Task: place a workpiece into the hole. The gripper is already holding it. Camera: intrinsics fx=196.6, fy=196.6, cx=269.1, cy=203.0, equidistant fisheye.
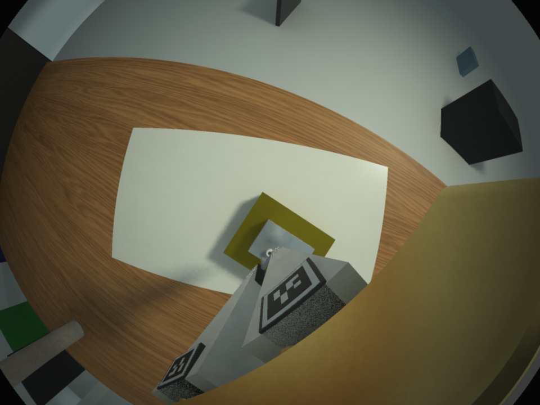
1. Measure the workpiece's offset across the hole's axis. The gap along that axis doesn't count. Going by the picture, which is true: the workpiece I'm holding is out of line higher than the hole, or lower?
lower

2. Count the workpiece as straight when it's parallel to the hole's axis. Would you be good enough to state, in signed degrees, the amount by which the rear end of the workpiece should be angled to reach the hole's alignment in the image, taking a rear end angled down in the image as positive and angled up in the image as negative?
+3°

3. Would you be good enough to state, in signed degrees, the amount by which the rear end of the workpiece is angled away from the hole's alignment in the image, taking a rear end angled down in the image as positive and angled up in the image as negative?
-3°

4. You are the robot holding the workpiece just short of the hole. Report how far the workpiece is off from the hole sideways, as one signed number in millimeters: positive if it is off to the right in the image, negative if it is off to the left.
-7 mm

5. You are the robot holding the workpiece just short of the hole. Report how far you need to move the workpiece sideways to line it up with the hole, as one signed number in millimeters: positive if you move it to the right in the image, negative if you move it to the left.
+7 mm

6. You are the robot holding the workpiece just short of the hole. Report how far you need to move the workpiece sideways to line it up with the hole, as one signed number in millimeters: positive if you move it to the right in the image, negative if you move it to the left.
+7 mm
